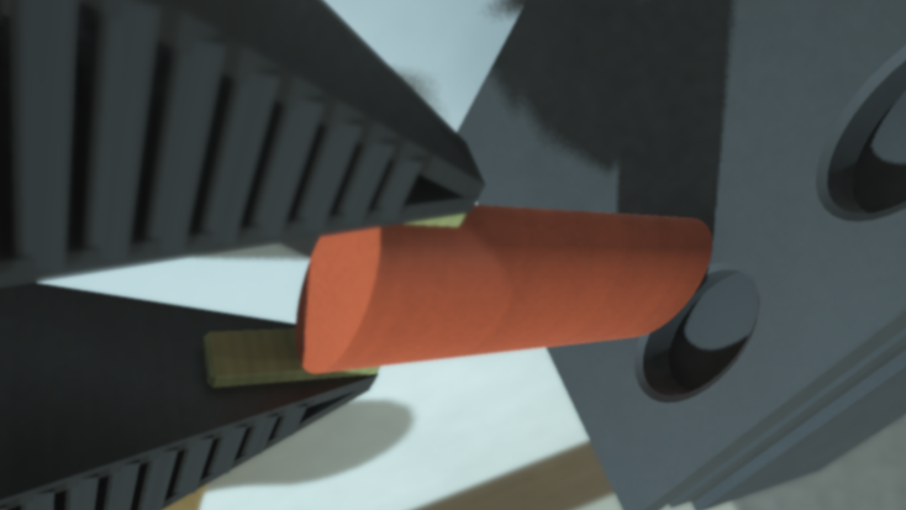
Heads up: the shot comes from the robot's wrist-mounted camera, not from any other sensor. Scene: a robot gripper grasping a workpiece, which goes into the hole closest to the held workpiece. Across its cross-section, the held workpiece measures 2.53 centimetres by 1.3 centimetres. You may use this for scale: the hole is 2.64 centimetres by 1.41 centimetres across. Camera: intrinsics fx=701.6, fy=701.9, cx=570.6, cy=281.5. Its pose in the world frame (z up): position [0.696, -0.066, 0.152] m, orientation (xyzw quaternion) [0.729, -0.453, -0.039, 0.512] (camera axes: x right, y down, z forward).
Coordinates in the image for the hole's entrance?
(691, 335)

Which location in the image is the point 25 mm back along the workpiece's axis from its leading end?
(534, 284)

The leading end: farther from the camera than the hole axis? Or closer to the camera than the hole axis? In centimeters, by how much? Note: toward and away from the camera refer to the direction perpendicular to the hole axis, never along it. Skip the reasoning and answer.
0.59 cm farther

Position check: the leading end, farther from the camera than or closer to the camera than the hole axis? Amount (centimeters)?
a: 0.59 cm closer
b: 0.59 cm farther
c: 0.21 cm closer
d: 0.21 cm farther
b

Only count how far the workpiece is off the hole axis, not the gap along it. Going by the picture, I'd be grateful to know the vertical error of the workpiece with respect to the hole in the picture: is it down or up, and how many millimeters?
Up, 8.8 mm

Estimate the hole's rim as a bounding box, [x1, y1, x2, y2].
[638, 269, 753, 396]

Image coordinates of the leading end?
(656, 280)

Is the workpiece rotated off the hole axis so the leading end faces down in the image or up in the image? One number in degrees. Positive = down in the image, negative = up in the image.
-1

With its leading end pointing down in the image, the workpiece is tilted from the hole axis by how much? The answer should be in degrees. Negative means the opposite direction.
-1

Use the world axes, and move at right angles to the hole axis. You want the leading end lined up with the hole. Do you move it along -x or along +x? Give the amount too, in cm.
0.02 cm -x

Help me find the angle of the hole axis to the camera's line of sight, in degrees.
41

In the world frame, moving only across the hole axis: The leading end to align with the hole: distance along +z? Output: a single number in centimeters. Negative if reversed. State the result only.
1.06

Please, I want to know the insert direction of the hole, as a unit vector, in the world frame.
[0.12, -0.99, 0.00]

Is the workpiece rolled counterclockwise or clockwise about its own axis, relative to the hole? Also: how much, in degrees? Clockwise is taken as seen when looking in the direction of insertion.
0°

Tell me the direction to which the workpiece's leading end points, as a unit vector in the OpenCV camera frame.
[0.73, -0.02, 0.68]

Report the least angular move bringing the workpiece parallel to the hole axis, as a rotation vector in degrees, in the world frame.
[-2, 0, 2]

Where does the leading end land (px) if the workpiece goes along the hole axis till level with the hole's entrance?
(659, 280)

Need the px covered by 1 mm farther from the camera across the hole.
5.1

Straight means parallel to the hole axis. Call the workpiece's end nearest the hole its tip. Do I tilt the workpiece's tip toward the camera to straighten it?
Yes.

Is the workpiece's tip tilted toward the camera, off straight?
No.

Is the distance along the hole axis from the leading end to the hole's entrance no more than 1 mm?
yes
